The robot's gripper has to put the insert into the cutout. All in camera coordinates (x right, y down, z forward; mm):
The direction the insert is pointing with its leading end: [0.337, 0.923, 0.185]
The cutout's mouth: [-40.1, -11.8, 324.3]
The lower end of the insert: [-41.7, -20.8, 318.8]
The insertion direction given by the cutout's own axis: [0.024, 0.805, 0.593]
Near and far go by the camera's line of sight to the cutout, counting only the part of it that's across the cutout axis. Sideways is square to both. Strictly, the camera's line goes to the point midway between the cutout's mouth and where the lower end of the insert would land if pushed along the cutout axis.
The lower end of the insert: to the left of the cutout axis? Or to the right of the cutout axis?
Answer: left

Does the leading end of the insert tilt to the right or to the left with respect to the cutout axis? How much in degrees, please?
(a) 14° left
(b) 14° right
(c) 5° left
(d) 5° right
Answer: b

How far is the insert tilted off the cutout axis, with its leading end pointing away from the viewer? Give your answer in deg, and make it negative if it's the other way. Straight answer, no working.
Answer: -27

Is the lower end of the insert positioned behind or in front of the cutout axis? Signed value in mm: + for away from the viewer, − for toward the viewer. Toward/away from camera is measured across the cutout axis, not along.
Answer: 1.1
